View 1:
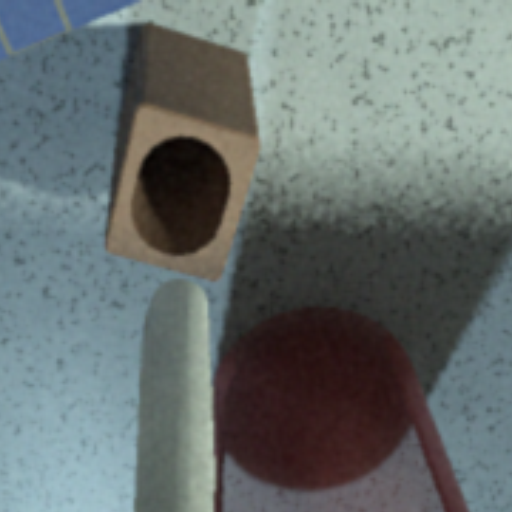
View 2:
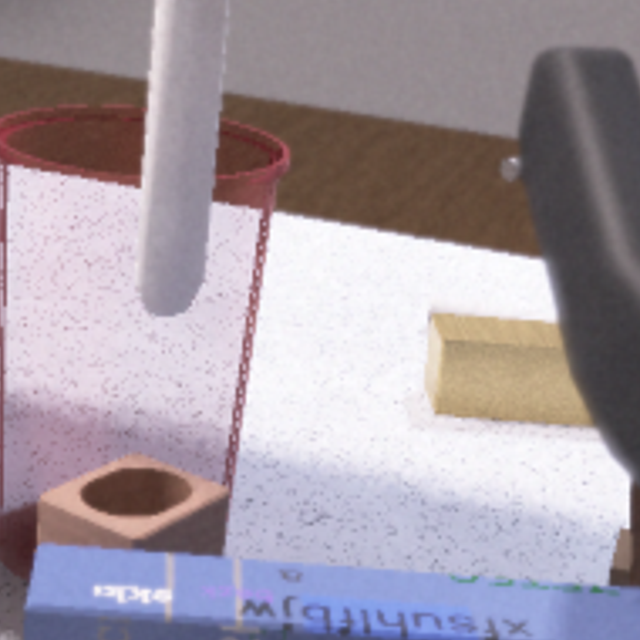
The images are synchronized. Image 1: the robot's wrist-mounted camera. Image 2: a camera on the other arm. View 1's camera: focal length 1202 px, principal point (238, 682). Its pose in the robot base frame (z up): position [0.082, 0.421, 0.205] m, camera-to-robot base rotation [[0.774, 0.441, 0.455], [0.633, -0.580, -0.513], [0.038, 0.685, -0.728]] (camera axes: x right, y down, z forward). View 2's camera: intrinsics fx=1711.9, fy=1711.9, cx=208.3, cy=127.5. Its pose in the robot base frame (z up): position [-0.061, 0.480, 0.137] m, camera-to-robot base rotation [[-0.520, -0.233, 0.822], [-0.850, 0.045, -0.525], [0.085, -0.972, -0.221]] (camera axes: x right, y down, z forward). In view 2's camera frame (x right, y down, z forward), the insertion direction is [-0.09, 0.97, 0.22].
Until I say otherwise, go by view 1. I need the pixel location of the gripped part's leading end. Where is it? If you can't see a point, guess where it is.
(174, 304)
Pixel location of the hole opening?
(180, 197)
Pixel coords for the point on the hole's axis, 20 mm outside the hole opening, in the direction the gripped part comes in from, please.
(180, 260)
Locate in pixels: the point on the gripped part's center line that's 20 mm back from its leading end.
(174, 385)
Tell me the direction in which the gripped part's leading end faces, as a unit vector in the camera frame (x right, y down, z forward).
[-0.04, -0.68, 0.73]
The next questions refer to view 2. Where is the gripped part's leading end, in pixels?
(167, 310)
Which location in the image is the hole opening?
(136, 491)
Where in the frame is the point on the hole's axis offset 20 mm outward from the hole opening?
(148, 351)
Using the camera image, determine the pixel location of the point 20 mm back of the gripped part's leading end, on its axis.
(179, 164)
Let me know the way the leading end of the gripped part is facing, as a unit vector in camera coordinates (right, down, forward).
[-0.09, 0.97, 0.22]
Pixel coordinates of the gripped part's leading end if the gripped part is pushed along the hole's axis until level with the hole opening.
(152, 483)
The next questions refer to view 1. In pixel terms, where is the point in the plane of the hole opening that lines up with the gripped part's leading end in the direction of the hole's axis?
(174, 223)
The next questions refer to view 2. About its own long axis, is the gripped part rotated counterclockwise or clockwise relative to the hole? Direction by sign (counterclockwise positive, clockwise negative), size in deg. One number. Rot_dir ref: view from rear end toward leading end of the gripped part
-3
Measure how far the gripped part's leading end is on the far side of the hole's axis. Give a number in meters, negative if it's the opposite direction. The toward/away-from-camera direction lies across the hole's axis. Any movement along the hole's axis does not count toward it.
0.0031
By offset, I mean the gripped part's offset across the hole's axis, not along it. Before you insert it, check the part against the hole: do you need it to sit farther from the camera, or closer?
Closer
